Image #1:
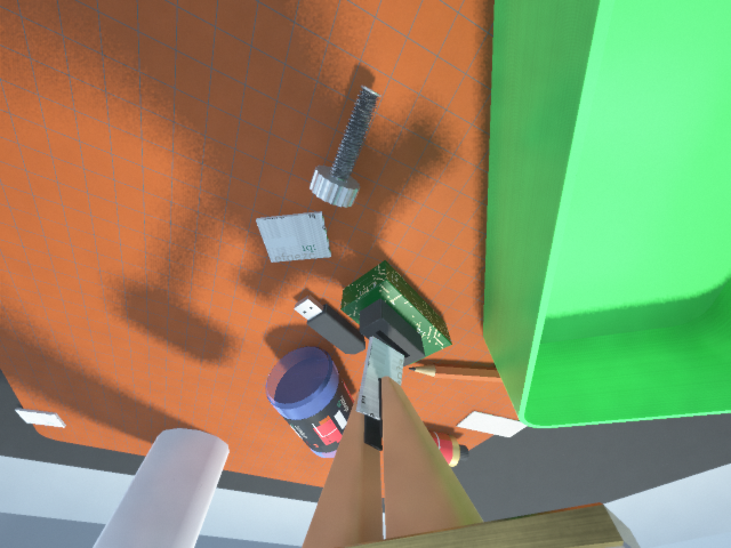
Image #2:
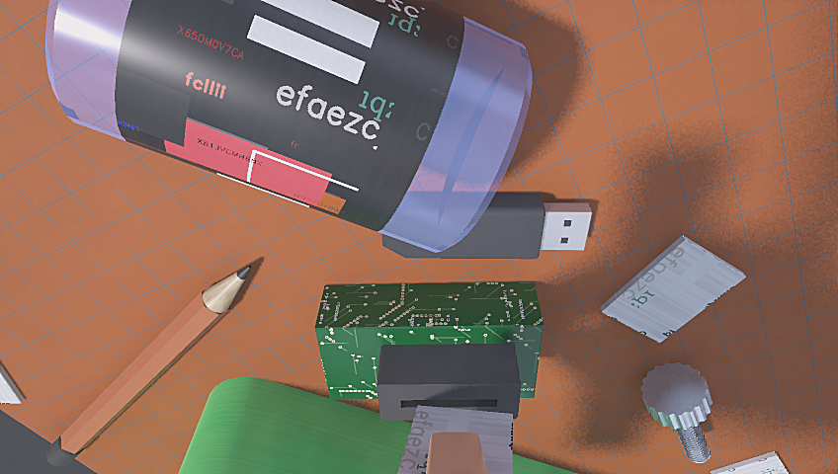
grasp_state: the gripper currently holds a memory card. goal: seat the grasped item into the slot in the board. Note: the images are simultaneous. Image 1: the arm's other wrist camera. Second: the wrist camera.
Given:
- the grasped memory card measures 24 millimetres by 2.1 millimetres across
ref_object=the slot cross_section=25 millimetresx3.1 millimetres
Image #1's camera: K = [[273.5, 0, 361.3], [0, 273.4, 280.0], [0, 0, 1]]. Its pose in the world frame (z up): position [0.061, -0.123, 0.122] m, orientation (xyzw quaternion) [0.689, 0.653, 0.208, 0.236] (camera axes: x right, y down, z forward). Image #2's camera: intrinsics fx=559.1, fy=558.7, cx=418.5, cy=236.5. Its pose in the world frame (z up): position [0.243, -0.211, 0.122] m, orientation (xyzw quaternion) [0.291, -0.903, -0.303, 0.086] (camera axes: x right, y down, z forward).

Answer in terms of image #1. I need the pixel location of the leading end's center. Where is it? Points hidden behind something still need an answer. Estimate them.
[387, 346]
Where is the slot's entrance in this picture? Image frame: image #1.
[393, 344]
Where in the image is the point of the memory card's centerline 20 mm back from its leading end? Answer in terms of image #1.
[381, 389]
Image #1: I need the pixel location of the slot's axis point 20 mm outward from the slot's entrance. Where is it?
[396, 380]
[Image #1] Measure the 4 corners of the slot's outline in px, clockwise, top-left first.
[375, 332], [380, 330], [410, 355], [405, 358]
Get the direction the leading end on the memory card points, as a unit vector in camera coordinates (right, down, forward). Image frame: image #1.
[0.19, -0.81, 0.55]
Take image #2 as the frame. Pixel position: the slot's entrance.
[448, 403]
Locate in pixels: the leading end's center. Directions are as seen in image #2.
[464, 412]
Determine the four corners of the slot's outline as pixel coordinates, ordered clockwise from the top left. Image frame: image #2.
[400, 400], [497, 399], [497, 406], [400, 407]
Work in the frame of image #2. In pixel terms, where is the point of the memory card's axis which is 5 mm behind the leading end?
[462, 424]
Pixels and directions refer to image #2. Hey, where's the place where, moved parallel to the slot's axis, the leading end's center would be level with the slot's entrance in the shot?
[464, 401]
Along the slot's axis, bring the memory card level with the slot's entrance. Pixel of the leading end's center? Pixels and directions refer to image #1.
[387, 341]
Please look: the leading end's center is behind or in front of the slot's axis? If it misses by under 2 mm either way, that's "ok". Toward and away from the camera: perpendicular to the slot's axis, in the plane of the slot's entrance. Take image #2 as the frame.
ok
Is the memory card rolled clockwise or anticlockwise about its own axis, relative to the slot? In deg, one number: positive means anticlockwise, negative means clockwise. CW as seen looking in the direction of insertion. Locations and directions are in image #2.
0
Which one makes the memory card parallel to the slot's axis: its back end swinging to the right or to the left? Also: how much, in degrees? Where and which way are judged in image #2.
7° right
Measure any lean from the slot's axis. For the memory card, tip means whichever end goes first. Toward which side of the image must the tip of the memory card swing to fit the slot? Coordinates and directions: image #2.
Left
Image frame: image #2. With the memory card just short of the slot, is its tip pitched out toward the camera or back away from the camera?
Back away from the camera
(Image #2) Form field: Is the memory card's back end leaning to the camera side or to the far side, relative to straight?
The back end leans 20° to the camera side.
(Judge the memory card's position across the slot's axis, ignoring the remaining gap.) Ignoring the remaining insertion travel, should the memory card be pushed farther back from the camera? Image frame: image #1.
Yes.
